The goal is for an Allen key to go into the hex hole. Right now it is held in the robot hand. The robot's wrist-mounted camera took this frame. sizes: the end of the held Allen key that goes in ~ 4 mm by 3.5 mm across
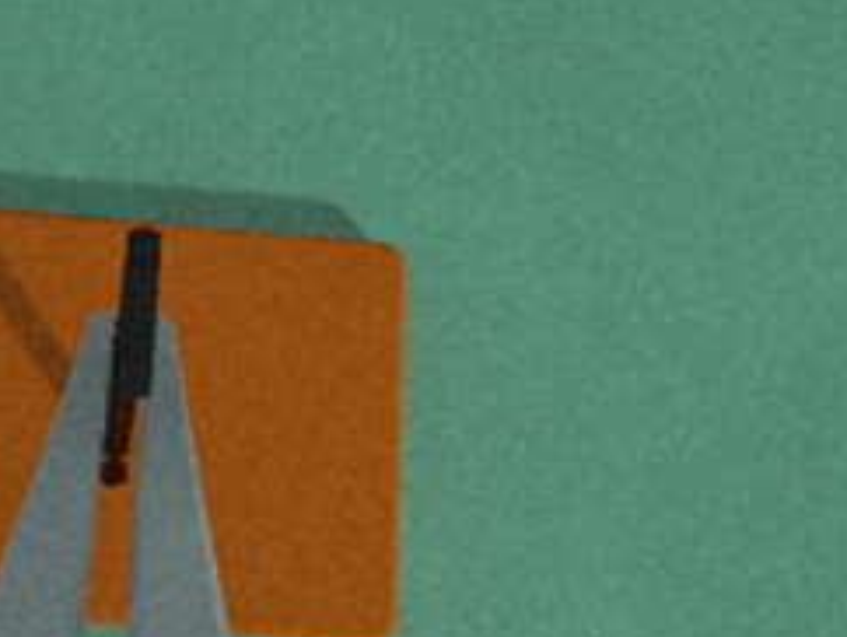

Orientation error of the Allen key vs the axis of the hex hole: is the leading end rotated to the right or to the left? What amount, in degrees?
Left, 2.8°
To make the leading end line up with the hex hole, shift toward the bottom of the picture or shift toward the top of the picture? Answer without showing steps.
Down
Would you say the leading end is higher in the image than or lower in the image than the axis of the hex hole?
Higher
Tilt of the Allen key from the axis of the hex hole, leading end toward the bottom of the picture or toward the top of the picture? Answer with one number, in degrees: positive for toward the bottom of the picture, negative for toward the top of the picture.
19.9
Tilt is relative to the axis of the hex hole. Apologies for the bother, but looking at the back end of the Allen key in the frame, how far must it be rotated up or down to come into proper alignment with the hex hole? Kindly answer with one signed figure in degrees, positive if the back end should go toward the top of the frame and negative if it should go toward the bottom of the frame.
-19.9°
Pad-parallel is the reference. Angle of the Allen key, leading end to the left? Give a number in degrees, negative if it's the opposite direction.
1.7
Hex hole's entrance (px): [112, 471]
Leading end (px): [114, 447]
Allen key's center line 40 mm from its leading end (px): [140, 271]
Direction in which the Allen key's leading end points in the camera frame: [-0.07, 0.58, 0.82]
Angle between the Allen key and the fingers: 63.7°
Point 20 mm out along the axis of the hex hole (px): [114, 456]
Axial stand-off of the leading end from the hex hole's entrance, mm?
Hard to tell when looking along the axis: probably 0 to 11 mm. A look from the side would help.
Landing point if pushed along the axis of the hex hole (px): [114, 448]
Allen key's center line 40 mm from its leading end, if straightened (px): [120, 404]
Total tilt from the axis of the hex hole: 20.1°
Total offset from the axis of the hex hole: 2.9 mm
